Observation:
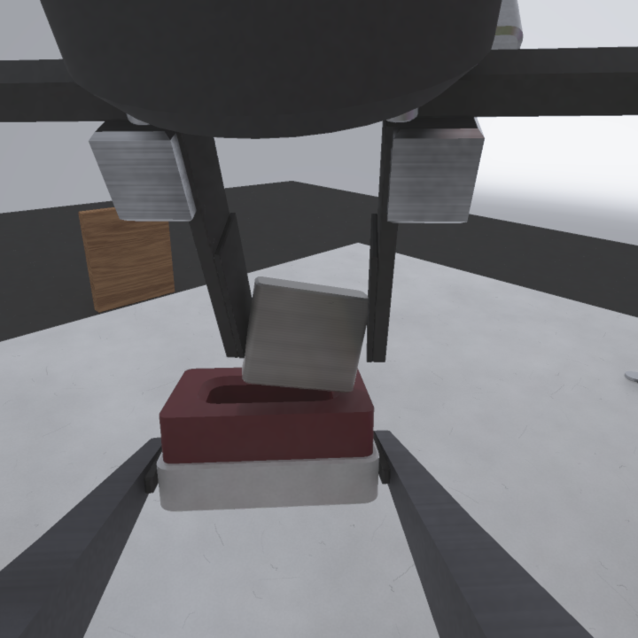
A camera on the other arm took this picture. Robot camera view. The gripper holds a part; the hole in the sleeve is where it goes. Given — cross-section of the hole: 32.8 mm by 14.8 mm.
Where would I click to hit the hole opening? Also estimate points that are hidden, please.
(270, 387)

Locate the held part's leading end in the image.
(297, 381)

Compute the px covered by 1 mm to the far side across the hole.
1.5

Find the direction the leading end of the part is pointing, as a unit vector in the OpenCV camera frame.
[-0.18, 0.95, 0.25]

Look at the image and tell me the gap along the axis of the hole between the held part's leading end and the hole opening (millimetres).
3.7 mm

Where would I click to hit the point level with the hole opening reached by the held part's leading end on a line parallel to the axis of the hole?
(297, 394)

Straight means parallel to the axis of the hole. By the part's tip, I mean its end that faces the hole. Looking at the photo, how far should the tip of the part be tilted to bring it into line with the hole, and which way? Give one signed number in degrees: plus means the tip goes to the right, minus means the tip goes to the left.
10°

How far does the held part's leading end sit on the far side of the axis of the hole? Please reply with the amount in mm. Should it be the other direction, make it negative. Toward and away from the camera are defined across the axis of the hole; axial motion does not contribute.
-5.2

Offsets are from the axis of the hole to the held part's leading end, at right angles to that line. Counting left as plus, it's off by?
-6.9 mm

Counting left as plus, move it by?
6.9 mm

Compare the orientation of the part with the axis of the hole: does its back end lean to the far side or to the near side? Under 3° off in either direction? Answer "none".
none

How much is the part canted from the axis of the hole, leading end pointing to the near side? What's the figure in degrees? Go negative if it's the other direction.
-1

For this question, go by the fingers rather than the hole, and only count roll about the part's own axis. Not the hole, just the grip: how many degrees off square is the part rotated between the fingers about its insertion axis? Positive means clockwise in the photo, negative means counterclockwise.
-15°

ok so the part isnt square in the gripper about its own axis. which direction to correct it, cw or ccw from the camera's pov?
cw

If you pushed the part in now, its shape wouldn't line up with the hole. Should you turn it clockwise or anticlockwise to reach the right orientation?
Turn it clockwise.

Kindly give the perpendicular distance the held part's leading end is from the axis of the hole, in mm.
8.6 mm
